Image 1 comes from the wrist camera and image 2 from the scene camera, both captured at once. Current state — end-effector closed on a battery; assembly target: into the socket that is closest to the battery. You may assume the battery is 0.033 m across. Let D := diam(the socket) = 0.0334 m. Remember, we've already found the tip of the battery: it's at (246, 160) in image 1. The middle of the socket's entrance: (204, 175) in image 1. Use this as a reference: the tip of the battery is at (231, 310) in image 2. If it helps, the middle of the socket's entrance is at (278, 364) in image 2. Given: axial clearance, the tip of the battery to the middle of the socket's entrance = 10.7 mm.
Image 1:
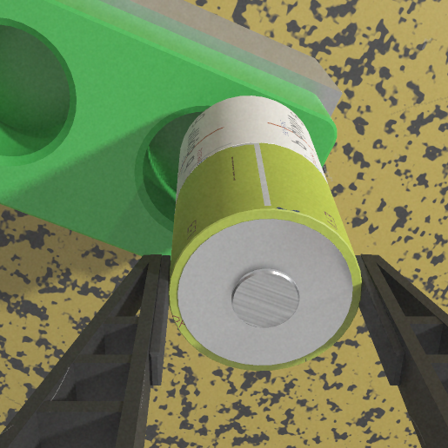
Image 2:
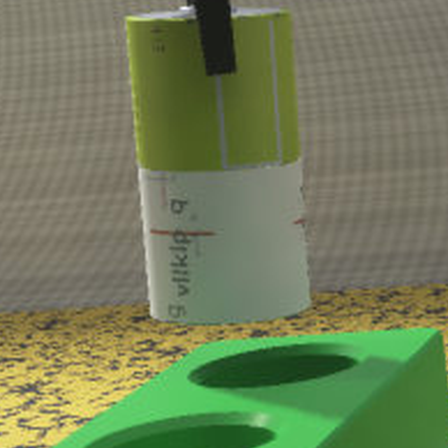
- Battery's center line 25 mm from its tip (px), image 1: (252, 204)
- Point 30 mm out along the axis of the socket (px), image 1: (204, 219)
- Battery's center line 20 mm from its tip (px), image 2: (223, 215)
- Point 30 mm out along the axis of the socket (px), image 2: (257, 221)
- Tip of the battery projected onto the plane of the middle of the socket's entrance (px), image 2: (238, 360)
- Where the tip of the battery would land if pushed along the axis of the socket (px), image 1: (244, 148)
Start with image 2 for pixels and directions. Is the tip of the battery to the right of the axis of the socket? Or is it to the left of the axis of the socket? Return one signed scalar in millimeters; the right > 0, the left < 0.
-8.0
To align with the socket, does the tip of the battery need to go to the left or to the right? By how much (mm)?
8.0 mm right
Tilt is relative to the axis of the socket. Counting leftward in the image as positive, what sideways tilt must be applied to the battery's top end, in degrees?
4.1°
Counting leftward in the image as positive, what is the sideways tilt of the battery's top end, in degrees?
-4.1°
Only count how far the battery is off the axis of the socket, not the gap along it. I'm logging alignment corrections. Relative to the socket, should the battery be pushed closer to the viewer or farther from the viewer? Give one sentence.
It should be pushed closer to the viewer.
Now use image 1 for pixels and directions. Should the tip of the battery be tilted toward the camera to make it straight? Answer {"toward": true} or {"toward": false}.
{"toward": false}
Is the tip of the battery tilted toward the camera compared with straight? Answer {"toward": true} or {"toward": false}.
{"toward": true}
